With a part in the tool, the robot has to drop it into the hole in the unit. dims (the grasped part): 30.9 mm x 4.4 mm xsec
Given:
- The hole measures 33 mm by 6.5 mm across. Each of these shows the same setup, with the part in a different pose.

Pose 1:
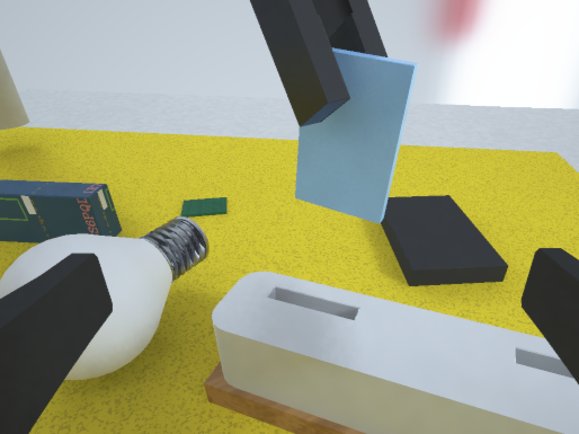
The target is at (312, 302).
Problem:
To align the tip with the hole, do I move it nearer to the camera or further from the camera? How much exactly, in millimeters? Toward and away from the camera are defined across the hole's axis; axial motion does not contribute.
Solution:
12.9 mm nearer

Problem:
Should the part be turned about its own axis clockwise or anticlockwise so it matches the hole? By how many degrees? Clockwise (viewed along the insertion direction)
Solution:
4 deg anticlockwise

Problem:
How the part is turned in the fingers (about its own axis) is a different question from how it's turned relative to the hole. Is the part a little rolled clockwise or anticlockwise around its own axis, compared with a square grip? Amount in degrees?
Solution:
25 deg anticlockwise

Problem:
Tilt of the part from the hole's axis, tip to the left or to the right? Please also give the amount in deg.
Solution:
5 deg left

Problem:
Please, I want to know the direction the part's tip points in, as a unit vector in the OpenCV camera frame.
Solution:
[-0.09, 0.79, 0.61]

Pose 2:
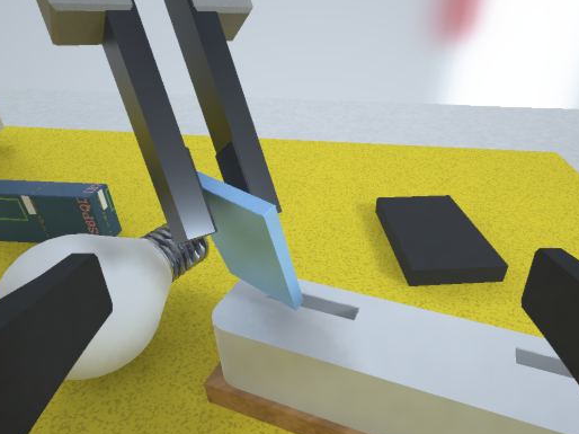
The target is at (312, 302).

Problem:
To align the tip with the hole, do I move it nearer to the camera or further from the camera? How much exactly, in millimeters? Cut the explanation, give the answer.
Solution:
3.7 mm nearer

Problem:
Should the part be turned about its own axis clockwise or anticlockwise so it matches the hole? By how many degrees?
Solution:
15 deg anticlockwise

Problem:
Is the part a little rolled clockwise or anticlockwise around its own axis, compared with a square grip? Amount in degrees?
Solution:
19 deg anticlockwise

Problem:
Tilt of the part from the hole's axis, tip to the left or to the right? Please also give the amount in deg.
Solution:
9 deg right

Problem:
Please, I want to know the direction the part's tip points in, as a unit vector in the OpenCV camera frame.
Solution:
[0.12, 0.58, 0.80]

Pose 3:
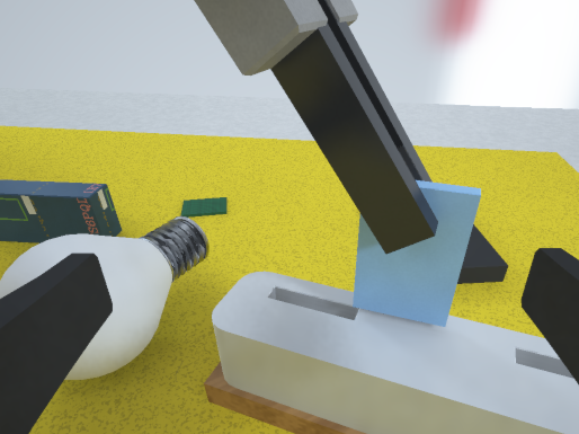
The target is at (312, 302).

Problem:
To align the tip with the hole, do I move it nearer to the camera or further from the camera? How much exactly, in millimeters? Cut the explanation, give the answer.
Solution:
4.0 mm further

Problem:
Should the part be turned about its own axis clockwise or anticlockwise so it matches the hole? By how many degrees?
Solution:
3 deg clockwise

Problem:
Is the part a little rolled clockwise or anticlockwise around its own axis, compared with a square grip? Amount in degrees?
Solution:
2 deg anticlockwise

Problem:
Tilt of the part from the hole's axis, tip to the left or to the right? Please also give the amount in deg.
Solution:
0 deg

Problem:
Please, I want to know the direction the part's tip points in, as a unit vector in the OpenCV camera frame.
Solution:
[-0.01, 0.82, 0.58]

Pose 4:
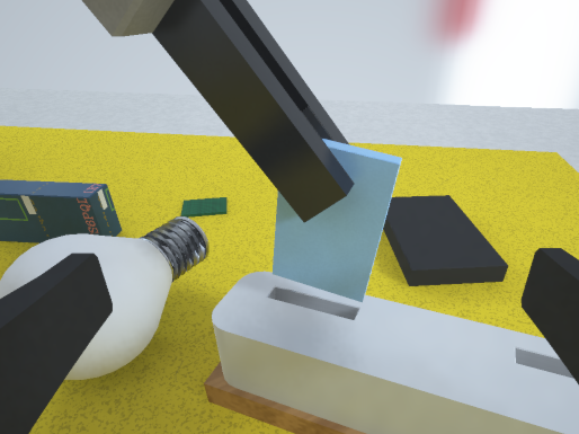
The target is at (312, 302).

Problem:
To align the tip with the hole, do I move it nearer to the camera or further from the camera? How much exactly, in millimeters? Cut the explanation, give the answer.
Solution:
6.0 mm further

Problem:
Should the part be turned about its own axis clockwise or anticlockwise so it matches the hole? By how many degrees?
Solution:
3 deg clockwise

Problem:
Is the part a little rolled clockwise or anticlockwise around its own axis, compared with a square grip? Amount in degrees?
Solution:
0 deg

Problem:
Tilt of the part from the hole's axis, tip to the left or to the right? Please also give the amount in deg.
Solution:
7 deg left

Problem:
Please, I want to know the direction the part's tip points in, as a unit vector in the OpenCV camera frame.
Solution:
[-0.12, 0.78, 0.61]

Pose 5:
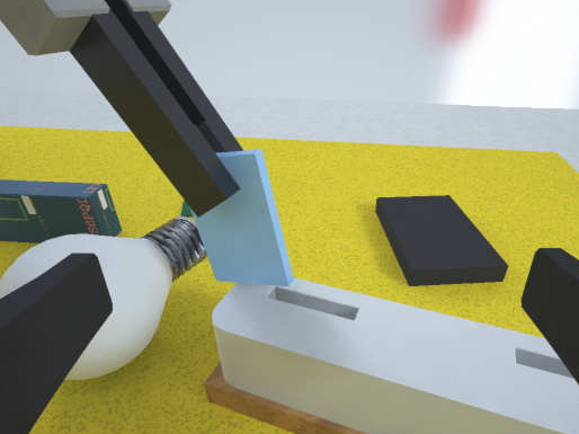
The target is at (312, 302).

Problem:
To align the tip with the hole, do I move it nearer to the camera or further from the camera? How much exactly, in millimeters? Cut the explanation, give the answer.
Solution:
9.5 mm nearer

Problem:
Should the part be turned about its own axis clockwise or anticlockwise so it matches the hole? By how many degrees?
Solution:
0 deg

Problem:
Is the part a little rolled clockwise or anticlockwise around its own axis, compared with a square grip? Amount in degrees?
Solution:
0 deg

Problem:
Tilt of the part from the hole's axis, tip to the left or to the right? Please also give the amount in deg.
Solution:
10 deg right

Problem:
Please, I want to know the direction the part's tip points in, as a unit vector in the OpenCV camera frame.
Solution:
[0.17, 0.85, 0.50]

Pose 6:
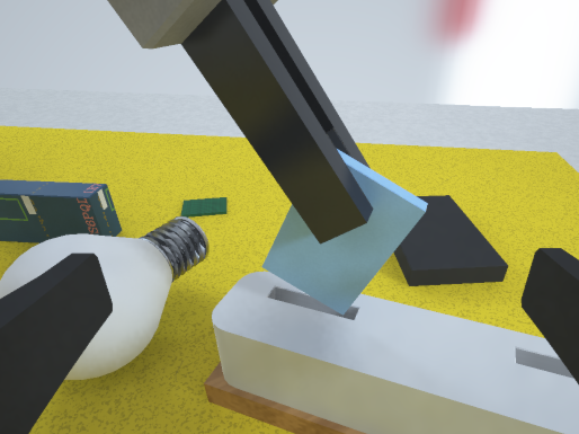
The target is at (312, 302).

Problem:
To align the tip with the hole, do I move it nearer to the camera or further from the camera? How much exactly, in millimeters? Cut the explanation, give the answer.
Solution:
5.5 mm further

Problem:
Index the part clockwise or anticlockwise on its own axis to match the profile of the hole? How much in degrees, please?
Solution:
3 deg clockwise

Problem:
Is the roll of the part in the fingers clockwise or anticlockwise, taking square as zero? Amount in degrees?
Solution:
0 deg

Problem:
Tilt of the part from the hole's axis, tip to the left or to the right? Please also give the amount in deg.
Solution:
23 deg left

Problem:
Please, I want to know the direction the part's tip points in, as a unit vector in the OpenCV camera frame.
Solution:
[-0.40, 0.64, 0.66]

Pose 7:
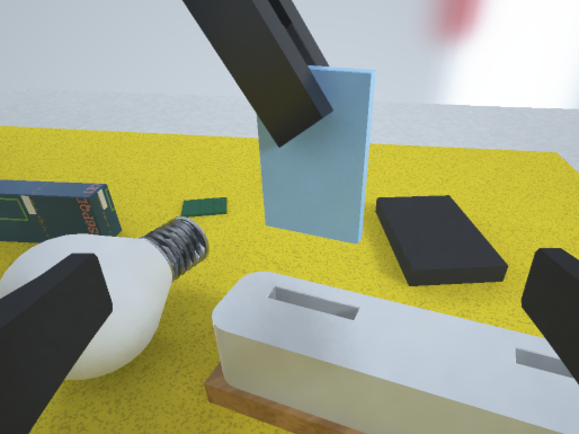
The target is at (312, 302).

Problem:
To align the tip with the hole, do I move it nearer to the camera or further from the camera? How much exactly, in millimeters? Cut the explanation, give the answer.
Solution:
0.0 mm

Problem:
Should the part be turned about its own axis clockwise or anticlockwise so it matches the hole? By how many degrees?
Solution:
0 deg

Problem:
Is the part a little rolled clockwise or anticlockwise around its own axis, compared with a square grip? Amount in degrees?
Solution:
0 deg

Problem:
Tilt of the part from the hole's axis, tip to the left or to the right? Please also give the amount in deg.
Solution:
0 deg

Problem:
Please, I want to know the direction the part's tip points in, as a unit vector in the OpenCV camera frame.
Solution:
[-0.01, 0.82, 0.58]

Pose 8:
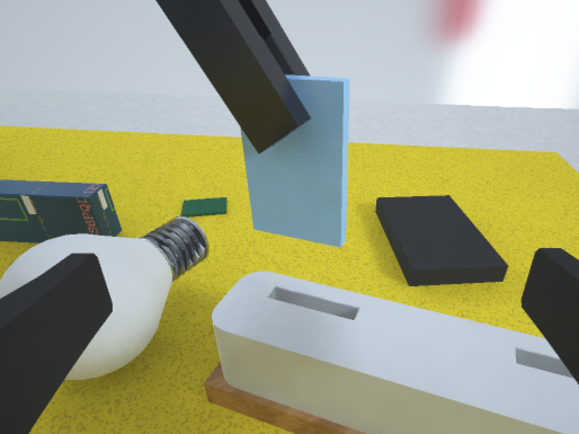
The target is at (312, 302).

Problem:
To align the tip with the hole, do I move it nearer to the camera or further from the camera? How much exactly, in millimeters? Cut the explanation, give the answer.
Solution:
2.1 mm nearer

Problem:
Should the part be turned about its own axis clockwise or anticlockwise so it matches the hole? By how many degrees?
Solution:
2 deg anticlockwise

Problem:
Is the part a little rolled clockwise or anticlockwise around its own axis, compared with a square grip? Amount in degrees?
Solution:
0 deg

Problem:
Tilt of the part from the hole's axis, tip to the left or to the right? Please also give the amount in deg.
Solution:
1 deg right

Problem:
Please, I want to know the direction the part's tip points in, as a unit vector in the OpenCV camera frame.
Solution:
[0.02, 0.82, 0.57]
